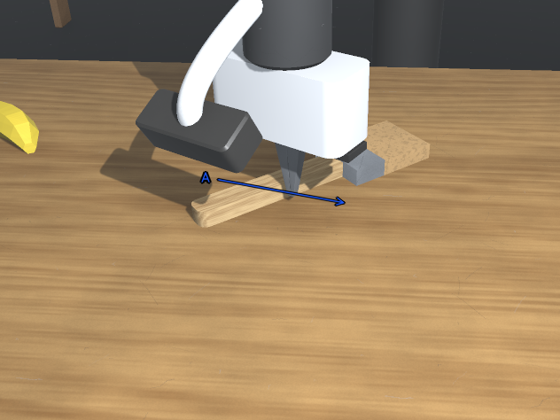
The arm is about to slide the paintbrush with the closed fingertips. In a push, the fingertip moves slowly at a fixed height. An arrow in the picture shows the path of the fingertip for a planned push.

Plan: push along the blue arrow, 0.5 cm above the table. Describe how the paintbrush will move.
It slides, and turns counterclockwise by about 40° (seen from above).
